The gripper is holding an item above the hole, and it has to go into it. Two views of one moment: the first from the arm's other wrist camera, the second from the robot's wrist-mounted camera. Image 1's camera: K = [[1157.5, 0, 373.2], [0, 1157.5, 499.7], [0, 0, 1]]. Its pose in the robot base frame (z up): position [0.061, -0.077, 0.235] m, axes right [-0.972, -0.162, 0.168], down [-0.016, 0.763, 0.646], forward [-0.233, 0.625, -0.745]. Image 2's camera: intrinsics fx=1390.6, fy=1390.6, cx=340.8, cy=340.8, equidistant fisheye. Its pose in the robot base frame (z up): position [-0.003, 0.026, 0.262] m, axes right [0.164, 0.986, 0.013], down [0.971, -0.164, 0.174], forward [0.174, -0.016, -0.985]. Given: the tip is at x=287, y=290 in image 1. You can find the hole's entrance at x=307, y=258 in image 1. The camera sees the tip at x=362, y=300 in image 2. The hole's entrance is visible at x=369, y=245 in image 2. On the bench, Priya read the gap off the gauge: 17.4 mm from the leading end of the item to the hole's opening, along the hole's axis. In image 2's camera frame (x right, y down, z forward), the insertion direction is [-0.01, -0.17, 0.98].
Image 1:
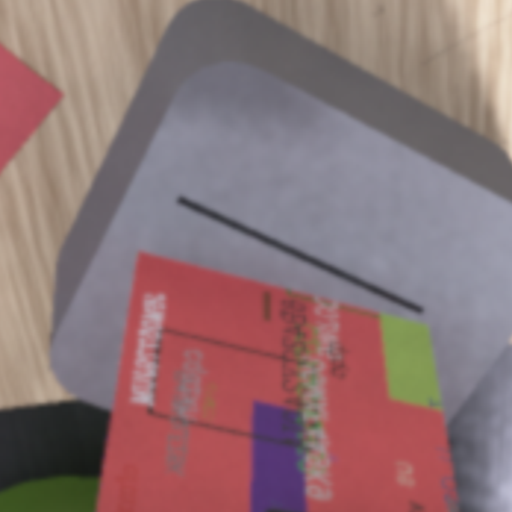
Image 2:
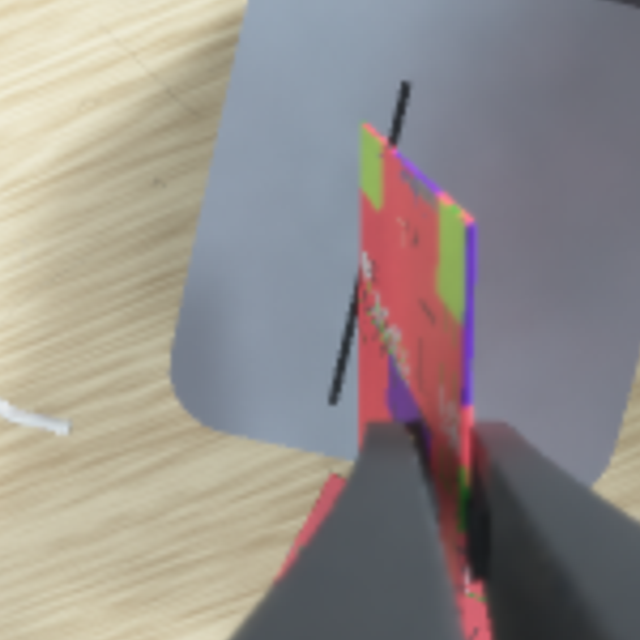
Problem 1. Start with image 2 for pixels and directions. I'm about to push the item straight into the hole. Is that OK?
Not yet. Swing the item's tail end 5° to the left and 5° toward the top of the picture, pivoting on its tip. Roll it 13° clockwise, as seen from its tail end. Move the item 1.6 mm to the right and 6.5 mm toward the top of the picture. Then push it straight in.
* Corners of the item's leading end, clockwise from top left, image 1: x=146, y=252, x=421, y=322, x=419, y=326, x=145, y=256
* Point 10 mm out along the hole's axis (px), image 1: x=313, y=284
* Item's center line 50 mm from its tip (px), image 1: x=290, y=478
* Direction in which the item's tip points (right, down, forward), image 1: [-0.06, -0.69, 0.72]
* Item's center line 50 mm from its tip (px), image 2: x=408, y=397
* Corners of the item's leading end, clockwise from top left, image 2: x=360, y=131, x=366, y=131, x=363, y=459, x=357, y=459
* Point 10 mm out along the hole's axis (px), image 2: x=371, y=252
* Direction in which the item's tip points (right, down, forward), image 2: [-0.09, -0.26, 0.96]
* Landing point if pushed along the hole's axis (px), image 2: x=359, y=284
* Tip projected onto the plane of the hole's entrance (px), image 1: x=277, y=243

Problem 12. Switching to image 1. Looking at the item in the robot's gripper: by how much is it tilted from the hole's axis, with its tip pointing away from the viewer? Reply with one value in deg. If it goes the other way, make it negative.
-2

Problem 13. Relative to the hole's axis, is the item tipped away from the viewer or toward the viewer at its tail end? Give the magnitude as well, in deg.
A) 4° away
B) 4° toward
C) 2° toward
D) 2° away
D
